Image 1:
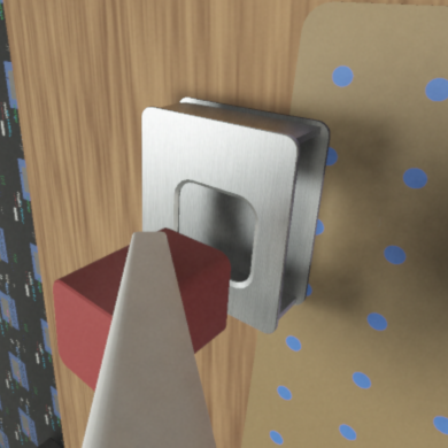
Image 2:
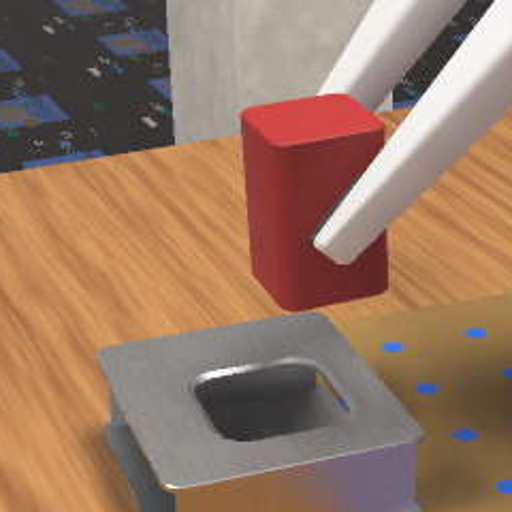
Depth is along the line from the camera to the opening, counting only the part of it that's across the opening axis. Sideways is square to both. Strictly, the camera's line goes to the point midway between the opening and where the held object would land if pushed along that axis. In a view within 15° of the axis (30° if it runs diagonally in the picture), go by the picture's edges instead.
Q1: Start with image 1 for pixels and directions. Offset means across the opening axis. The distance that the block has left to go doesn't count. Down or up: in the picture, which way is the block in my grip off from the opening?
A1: down
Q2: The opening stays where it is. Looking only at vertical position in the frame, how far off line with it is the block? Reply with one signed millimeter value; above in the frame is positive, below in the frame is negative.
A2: -11 mm
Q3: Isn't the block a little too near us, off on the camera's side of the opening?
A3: Yes
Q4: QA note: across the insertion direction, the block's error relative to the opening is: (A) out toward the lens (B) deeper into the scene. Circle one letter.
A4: A
